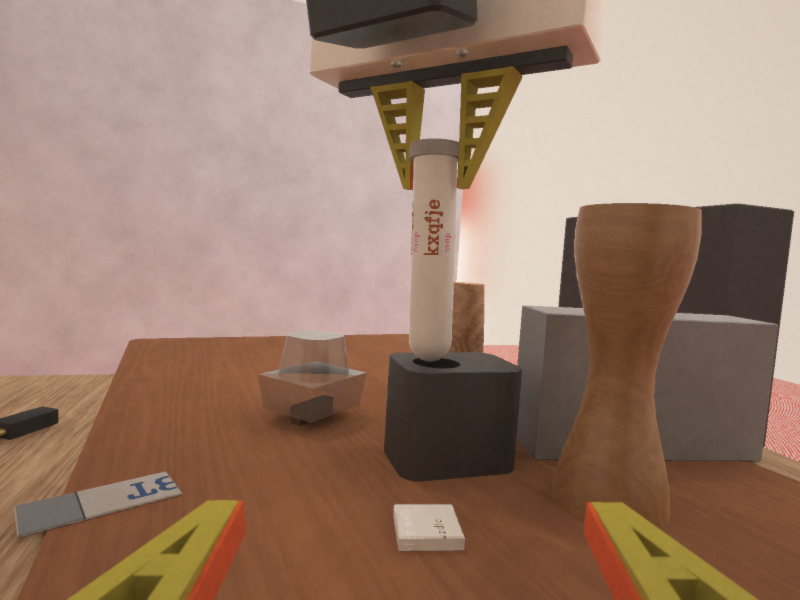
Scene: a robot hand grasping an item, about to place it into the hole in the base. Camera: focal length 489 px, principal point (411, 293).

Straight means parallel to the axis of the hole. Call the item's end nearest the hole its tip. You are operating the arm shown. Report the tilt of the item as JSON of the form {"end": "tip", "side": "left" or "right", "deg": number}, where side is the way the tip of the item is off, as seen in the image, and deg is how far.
{"end": "tip", "side": "right", "deg": 2}
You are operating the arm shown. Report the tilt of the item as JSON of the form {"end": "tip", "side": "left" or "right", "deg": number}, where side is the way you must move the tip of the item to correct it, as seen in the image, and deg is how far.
{"end": "tip", "side": "left", "deg": 2}
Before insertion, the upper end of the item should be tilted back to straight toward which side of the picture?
Right
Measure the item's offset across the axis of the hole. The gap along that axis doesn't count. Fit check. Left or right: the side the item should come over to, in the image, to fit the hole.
Right
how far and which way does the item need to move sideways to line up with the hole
3 mm right
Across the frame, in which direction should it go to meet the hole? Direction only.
right
